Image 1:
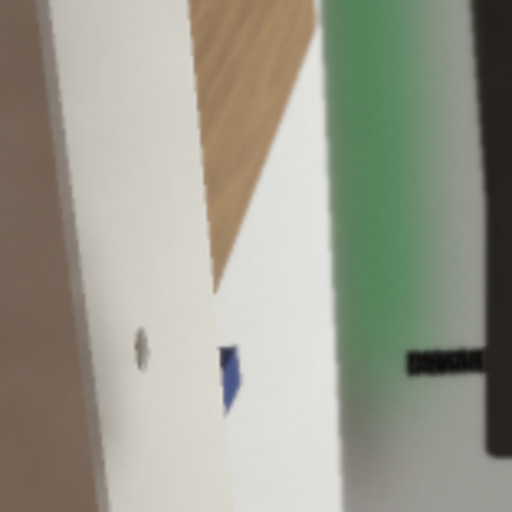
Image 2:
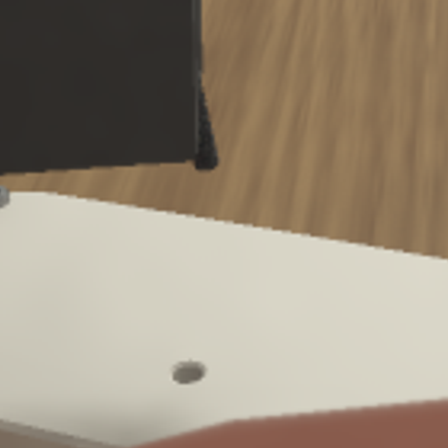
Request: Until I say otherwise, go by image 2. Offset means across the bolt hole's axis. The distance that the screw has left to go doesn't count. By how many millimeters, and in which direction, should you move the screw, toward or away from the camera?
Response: 1.7 mm toward the camera
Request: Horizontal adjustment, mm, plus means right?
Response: -4.3 mm
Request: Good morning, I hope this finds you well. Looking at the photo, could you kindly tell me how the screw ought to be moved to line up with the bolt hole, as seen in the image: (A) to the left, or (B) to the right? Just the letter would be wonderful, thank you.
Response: A
